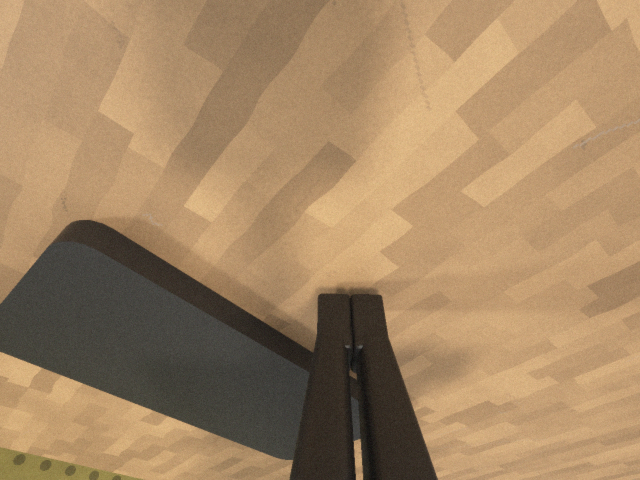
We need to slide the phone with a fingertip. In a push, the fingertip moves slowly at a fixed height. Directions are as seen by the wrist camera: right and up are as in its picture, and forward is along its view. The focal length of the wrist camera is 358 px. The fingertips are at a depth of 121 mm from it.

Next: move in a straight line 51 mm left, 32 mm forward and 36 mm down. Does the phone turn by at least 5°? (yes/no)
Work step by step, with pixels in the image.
The push goes from (348, 307) to (222, 378).
In the image, it goes mostly left.
The center of mass is at (219, 378).
The push's line passes through the center of mass.
Pushing left, through the center of mass, slides it with almost no turn.
Answer: no

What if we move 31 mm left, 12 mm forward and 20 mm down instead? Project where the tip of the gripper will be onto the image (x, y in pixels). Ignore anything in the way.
(263, 355)

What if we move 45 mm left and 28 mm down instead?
(216, 391)

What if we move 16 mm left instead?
(300, 307)

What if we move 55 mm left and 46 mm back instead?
(102, 348)
